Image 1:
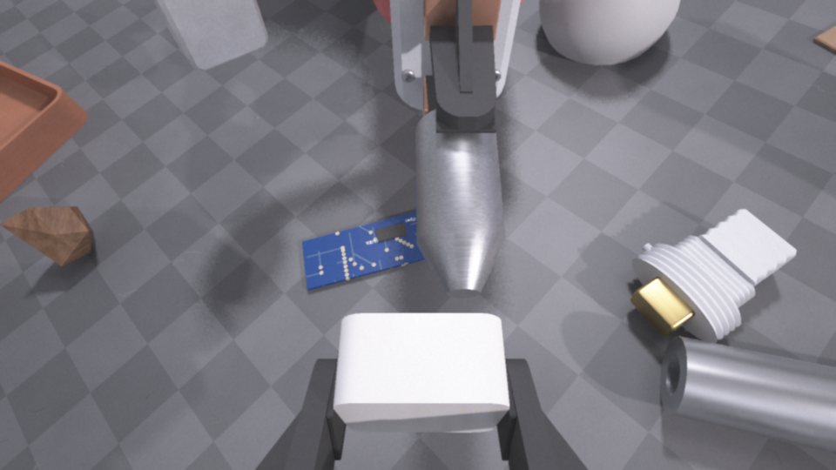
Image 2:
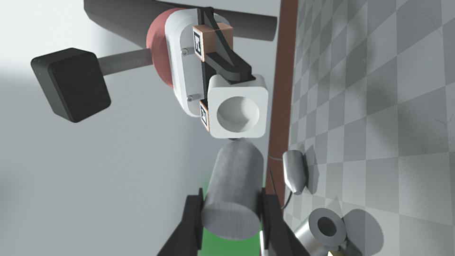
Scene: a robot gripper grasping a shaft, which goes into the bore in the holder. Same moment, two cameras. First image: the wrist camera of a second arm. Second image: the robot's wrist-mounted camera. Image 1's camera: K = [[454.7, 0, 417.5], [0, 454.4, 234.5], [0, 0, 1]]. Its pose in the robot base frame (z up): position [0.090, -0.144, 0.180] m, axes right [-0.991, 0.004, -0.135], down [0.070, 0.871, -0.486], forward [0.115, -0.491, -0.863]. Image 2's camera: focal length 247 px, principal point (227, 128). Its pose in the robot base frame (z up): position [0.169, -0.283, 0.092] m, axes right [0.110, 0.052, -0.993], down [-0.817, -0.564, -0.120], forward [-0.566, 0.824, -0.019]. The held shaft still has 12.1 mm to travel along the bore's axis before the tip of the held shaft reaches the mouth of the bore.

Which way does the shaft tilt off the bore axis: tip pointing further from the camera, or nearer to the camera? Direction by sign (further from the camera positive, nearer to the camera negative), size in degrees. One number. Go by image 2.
+1
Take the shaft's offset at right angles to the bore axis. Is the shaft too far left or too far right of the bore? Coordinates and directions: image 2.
right
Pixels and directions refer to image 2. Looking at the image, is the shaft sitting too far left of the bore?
No
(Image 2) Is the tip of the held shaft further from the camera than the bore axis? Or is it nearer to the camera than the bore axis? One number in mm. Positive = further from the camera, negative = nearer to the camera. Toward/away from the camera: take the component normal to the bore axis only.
+9.3
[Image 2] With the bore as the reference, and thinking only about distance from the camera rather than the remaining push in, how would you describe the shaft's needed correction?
Closer to the camera
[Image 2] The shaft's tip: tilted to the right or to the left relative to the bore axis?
Right
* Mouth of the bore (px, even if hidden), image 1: (424, 340)
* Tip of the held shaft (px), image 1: (463, 293)
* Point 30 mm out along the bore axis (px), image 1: (423, 223)
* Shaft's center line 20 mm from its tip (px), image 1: (459, 216)
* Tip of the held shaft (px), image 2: (243, 143)
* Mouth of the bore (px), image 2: (237, 115)
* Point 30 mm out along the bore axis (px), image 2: (239, 152)
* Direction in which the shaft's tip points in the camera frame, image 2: [0.16, -0.56, 0.82]
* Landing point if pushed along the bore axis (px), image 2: (242, 129)
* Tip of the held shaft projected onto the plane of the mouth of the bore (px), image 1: (466, 344)
